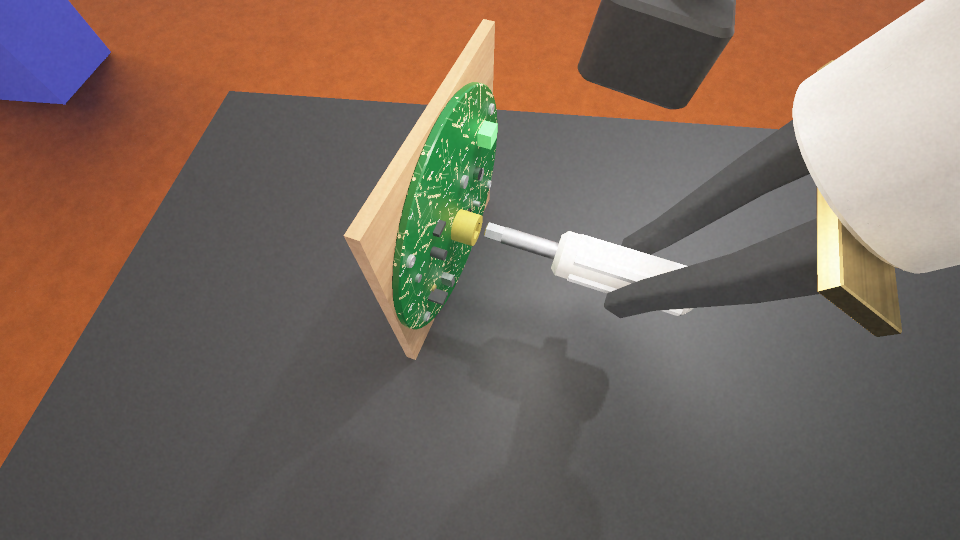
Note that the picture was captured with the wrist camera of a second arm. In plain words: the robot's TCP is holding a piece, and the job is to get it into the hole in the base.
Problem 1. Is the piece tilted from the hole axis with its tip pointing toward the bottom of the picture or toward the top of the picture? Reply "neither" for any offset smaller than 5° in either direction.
neither
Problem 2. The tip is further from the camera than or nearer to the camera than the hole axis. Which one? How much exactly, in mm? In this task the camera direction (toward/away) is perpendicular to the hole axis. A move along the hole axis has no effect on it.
Hard to tell from this view: somewhere between 13.0 mm nearer and 1.0 mm nearer. I'd look again from closer, or from another side.
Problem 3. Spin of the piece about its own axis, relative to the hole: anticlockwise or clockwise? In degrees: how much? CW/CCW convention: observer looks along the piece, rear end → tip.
Hard to tell from this view: somewhere between 20.0° clockwise and 8.0° anticlockwise. I'd look again from closer, or from another side.
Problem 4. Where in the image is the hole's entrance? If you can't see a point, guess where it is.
x=477, y=230
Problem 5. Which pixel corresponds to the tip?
x=486, y=229
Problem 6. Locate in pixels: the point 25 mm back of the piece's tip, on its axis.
x=529, y=243
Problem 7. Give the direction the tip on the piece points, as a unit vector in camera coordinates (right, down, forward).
[-0.94, -0.31, 0.15]
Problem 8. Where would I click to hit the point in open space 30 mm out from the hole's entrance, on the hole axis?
x=527, y=246
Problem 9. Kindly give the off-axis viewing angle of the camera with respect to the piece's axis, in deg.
80.4
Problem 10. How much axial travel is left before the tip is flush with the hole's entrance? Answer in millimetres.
5.5 mm
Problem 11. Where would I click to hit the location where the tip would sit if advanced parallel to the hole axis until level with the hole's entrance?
x=477, y=226
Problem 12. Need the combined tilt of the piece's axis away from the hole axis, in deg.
1.0
